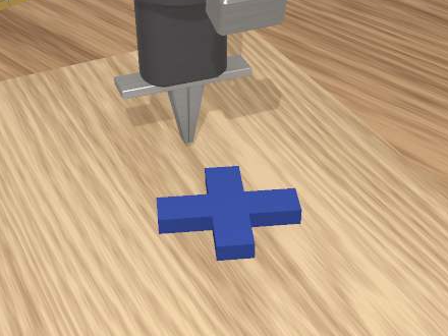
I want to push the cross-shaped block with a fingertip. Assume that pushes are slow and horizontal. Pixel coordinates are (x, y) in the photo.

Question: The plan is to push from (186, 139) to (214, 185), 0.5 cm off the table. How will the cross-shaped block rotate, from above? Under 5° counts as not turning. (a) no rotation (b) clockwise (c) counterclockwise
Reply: a

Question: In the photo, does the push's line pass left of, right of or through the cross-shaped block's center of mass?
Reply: Through it

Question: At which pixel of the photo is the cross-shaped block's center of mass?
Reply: (228, 210)

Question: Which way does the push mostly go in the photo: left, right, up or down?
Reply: down
